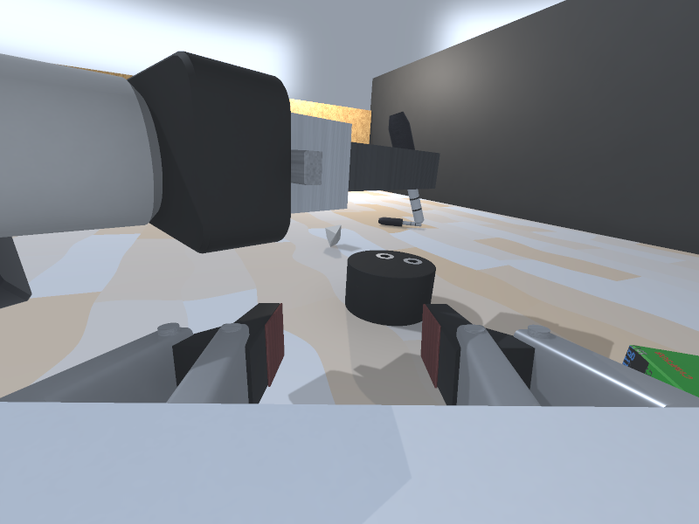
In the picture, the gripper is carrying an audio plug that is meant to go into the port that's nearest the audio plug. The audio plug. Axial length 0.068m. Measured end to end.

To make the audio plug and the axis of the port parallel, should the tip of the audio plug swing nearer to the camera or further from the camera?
Nearer
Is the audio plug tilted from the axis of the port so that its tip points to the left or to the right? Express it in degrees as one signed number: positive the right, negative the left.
18.2
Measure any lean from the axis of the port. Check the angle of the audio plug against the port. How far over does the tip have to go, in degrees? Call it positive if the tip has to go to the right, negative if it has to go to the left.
-18.2°
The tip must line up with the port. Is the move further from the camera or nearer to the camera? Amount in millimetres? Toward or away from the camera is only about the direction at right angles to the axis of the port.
Can't tell exactly from this view: somewhere between 7.0 mm nearer and 3.0 mm further. I'd look again from closer, or from another side.
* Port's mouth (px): (412, 261)
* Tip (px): (419, 222)
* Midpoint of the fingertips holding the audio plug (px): (411, 169)
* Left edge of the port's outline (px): (407, 260)
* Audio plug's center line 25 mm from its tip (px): (411, 185)
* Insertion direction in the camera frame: [-0.06, 0.95, 0.31]
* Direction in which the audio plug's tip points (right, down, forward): [0.29, 0.88, 0.38]
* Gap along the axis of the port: 26.7 mm
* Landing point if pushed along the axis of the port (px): (414, 260)
